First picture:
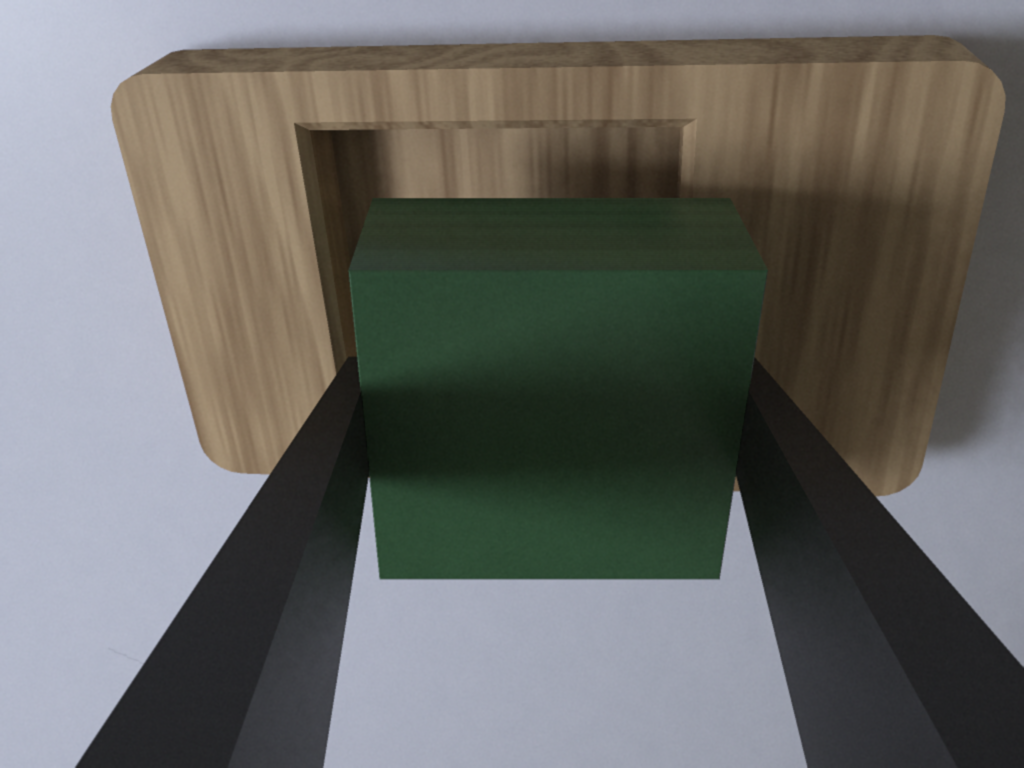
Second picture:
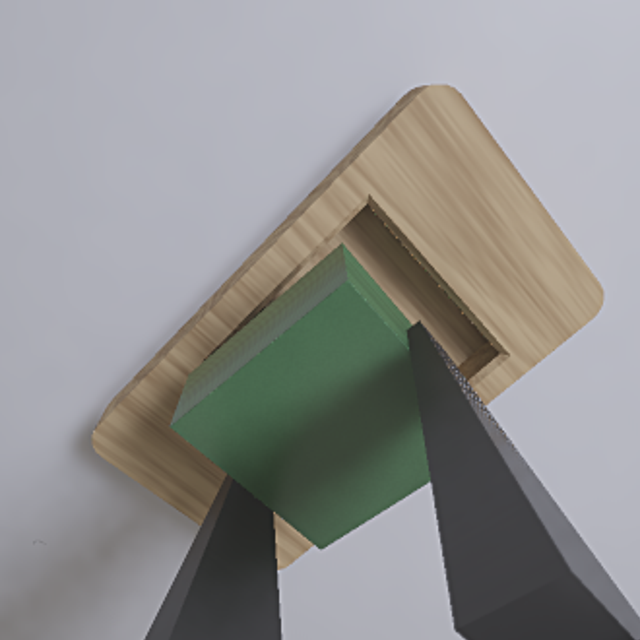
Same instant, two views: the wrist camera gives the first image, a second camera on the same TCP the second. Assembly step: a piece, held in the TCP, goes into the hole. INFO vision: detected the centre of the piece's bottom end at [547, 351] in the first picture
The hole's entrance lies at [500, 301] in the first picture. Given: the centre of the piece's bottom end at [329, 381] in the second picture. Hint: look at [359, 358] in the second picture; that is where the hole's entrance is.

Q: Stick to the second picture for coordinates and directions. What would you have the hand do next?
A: Swing the piece's tail end 6° right and 3° closer to the camera, pivoting on its leading end. Twist it 3° counterclockwise, as seen from its tail end. Move the piece 10.9 mm right. Then guide it straight in.
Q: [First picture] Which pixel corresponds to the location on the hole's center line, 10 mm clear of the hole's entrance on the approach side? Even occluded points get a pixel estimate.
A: [493, 327]
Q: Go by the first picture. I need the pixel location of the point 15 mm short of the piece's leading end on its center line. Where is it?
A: [550, 396]
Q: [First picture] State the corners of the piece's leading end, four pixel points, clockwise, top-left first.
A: [372, 197], [729, 197], [693, 480], [395, 480]
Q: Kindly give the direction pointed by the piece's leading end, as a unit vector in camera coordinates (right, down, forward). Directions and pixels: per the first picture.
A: [0.00, -0.53, 0.85]
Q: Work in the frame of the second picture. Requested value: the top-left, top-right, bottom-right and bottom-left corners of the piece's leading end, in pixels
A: [188, 374], [342, 242], [467, 388], [319, 489]
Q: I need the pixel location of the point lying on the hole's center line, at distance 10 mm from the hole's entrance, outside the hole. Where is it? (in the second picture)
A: [364, 371]
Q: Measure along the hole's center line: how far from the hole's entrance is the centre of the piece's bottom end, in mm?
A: 9.5 mm
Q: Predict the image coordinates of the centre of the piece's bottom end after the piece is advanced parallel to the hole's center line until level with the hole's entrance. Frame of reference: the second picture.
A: [326, 368]
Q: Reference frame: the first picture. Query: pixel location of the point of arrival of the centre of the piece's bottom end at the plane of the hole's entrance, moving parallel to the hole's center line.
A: [552, 326]
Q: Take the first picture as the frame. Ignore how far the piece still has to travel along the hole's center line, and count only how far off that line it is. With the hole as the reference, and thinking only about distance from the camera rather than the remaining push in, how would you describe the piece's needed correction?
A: Closer to the camera
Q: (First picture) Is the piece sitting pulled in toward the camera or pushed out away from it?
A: Pushed out away from the camera, 2.9 mm.
